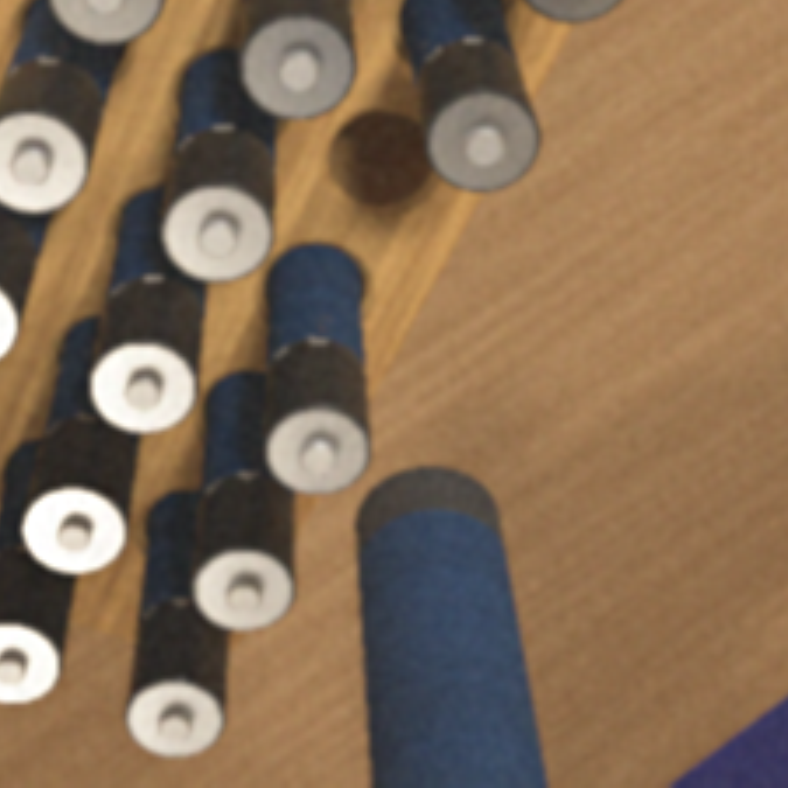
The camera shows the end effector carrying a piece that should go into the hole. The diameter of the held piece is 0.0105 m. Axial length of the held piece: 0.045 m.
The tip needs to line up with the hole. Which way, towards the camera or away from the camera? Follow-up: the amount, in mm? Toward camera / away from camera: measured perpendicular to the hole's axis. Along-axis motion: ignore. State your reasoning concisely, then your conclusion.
Tip at x=426, y=520, hole at x=381, y=162
Gap along the axis ≈ 62.3 mm
Pushed straight in, it lands at x=381, y=133
Its miss has a component of 28.9 px towards the camera
Scale that way ≈ 8.2 px/mm
Offset = 28.9 / 8.2 = 3.5 mm
=> 3.5 mm away
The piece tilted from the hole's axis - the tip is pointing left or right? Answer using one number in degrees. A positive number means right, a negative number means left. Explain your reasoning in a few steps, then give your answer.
Tip at x=426, y=520
20 mm back along its center line: x=455, y=755
If it were straight, that would be at x=452, y=744
The difference has a component of 1.1 px right
At about 16.56 px/mm, that's 1.1 / 16.56 = 0.1 mm
Its rear end leans asin(0.1 / 20) = 0° that way
=> 0
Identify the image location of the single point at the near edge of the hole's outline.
x=376, y=114
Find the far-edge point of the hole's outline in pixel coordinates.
x=387, y=209
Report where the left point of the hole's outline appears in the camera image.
x=328, y=168
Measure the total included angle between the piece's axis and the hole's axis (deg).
3
